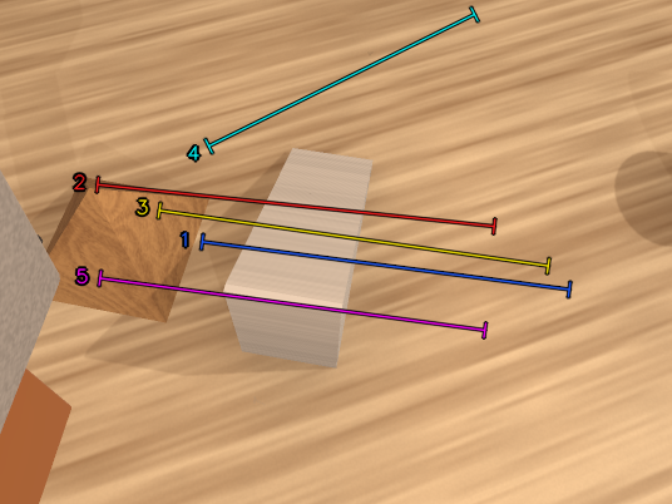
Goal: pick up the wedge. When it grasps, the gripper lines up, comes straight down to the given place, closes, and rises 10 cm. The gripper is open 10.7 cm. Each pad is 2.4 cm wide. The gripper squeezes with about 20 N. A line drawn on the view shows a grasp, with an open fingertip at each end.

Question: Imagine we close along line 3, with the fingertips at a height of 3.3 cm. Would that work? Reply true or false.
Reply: true
